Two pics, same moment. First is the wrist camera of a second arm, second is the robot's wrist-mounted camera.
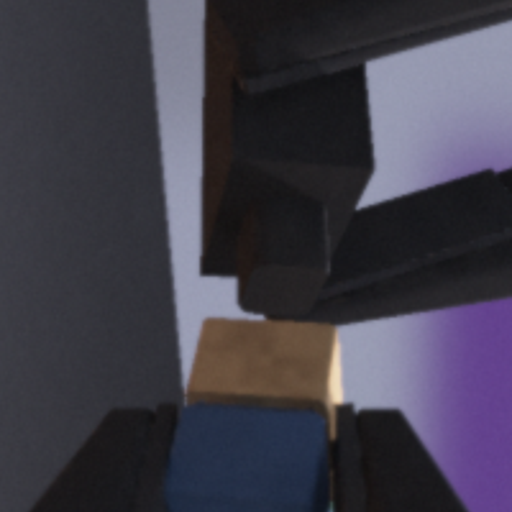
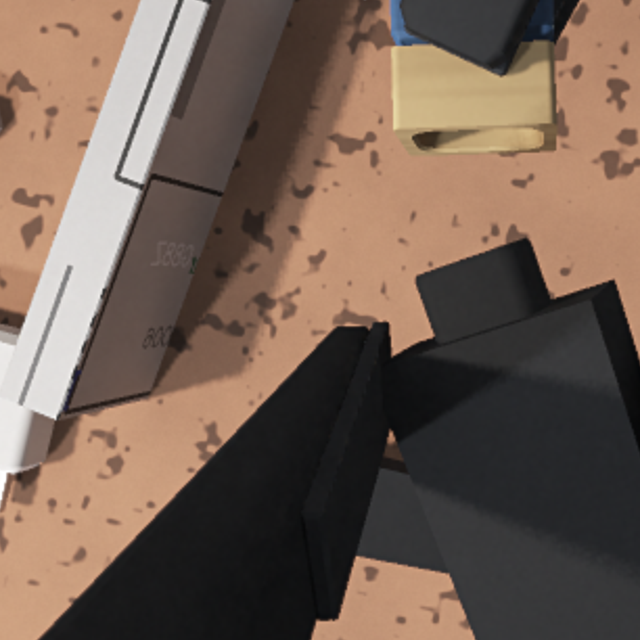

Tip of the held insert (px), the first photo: (282, 291)
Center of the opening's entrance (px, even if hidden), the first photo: (276, 377)
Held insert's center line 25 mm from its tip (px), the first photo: (276, 126)
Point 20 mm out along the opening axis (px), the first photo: (298, 256)
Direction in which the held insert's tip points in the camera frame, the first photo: [0.03, 0.93, -0.38]
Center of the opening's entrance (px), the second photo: (479, 140)
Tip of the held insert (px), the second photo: (471, 256)
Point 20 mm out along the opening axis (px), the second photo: (483, 291)
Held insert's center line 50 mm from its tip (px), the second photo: (592, 599)
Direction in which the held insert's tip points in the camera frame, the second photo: [-0.33, -0.94, -0.09]
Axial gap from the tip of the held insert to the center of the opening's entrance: 15.1 mm
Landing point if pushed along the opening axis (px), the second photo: (468, 144)
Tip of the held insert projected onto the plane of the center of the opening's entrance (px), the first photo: (264, 384)
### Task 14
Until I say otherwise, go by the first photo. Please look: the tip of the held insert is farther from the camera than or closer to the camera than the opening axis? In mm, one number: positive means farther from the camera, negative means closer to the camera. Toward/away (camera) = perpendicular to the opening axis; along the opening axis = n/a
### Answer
1.9
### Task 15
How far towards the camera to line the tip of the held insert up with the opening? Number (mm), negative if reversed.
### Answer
1.9
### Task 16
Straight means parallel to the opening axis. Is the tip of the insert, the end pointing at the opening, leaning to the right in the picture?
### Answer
Yes
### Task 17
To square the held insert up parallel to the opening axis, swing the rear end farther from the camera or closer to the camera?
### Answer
Farther
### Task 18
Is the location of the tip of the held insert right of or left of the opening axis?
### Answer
Left
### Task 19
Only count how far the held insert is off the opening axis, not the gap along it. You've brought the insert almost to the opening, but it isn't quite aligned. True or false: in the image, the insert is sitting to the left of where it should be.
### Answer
True
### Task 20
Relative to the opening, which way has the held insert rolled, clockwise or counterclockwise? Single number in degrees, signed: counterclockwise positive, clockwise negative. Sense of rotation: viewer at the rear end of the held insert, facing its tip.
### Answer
16
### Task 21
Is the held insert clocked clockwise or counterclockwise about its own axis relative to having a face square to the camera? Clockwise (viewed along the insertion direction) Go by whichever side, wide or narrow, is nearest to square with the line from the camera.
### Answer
Counterclockwise
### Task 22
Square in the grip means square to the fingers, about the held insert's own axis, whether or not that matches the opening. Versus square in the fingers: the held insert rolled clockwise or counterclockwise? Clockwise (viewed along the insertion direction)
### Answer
Counterclockwise
